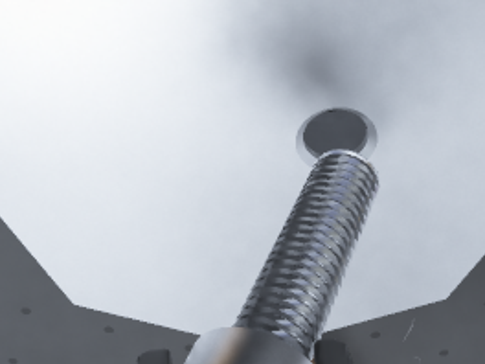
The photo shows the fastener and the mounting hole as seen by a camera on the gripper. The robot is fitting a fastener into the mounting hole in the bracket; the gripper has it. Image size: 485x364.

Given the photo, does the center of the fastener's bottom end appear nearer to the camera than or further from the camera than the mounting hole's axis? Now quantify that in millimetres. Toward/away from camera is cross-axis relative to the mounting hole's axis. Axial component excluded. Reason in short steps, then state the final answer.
Tip at (347, 176), mounting hole at (336, 141)
Gap along the axis ≈ 19.1 mm
Pushed straight in, it lands at (337, 127)
Its miss has a component of 13.6 px nearer to the camera
Scale that way ≈ 3.25 px/mm
Offset = 13.6 / 3.25 = 4.2 mm
Answer: 4.2 mm nearer
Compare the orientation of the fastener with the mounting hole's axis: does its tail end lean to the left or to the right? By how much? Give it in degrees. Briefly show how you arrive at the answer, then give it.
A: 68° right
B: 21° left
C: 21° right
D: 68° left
Tip at (347, 176)
50 mm back along its center line: (274, 337)
If it were straight, that would be at (377, 350)
The difference has a component of 100.0 px to the left
At about 5.46 px/mm, that's 100.0 / 5.46 = 18.3 mm
Its tail end leans asin(18.3 / 50) = 21° that way, so its tip points to the right
Answer: B
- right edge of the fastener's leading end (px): (378, 177)
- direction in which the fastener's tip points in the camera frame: [0.34, -0.74, 0.58]
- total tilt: 22°
